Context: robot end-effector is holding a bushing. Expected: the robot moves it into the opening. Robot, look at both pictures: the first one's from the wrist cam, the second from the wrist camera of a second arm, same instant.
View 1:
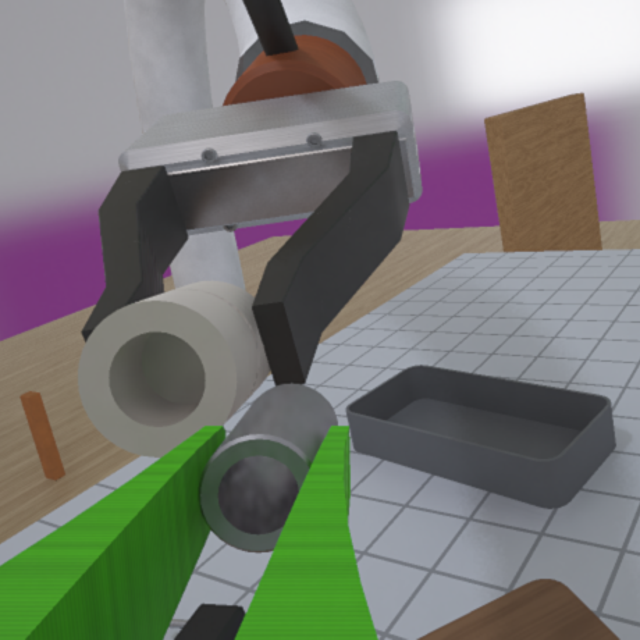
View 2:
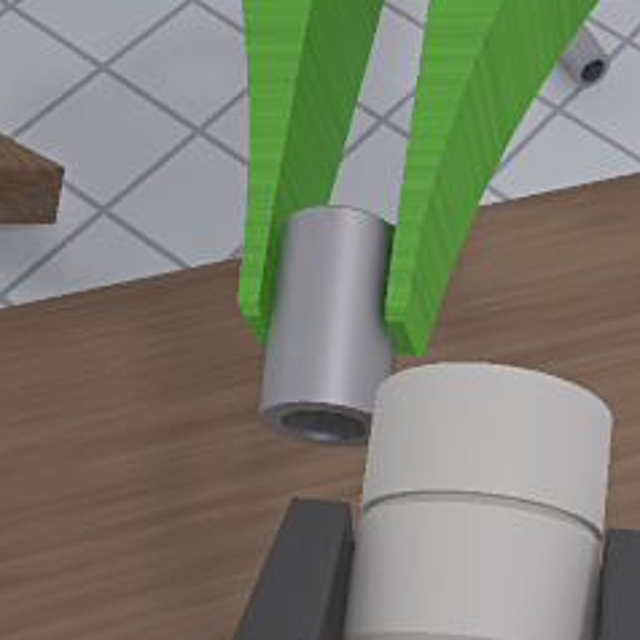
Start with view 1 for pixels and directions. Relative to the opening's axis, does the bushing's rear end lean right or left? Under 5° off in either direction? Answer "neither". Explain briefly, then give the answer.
Tip at (291,430)
20 mm back along its center line: (268,475)
If it were straight, that would be at (262,476)
The difference has a component of 6.4 px right
At about 6.93 px/mm, that's 6.4 / 6.93 = 0.9 mm
Its rear end leans asin(0.9 / 20) = 3° that way, so its tip points left
So: neither

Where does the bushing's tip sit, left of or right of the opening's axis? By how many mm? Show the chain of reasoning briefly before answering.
Tip at (291,430), opening at (157,379)
Gap along the axis ≈ 0.5 mm
Pushed straight in, it lands at (292,429)
Its miss has a component of 133.9 px right
Scale that way ≈ 5.74 px/mm
Offset = 133.9 / 5.74 = 23.3 mm
So: 23.3 mm right

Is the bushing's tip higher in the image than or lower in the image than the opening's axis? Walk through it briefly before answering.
Tip at (291,430), opening at (157,379)
Gap along the axis ≈ 0.5 mm
Pushed straight in, it lands at (292,429)
Its miss has a component of 49.4 px down in the image
Scale that way ≈ 5.65 px/mm
Offset = 49.4 / 5.65 = 8.7 mm
So: lower
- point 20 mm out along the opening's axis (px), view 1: (100,416)
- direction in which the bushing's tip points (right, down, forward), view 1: [-0.05, -0.05, 1.00]
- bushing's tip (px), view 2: (325,425)
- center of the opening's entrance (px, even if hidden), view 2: (494,412)
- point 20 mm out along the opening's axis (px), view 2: (511,259)
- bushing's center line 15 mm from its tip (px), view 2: (336,317)
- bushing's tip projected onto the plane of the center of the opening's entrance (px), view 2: (324,429)
